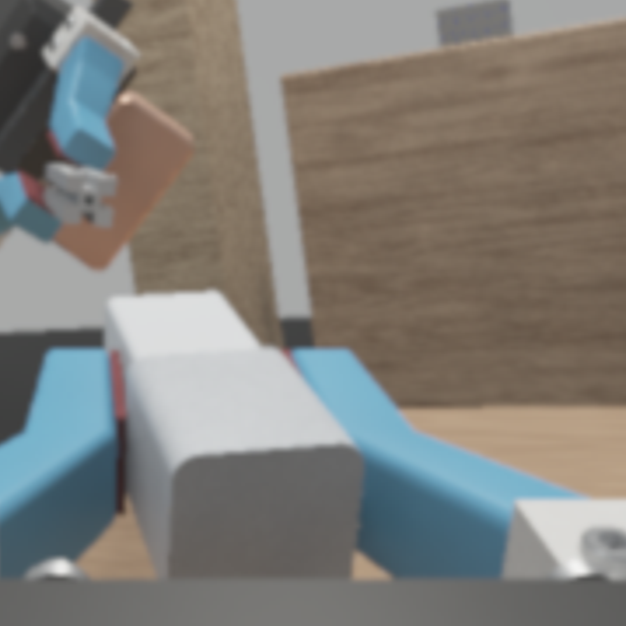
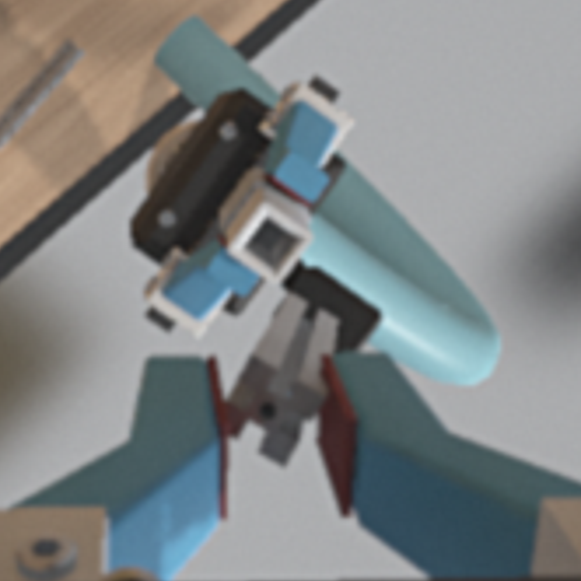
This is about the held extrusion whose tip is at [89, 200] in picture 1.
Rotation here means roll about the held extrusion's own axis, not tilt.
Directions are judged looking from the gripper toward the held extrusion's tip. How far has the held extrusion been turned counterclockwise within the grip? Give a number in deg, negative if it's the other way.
-29.1
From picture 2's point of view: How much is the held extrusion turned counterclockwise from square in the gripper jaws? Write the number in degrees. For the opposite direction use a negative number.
-29.1
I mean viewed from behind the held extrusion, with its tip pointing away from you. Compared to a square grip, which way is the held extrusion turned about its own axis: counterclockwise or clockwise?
Clockwise
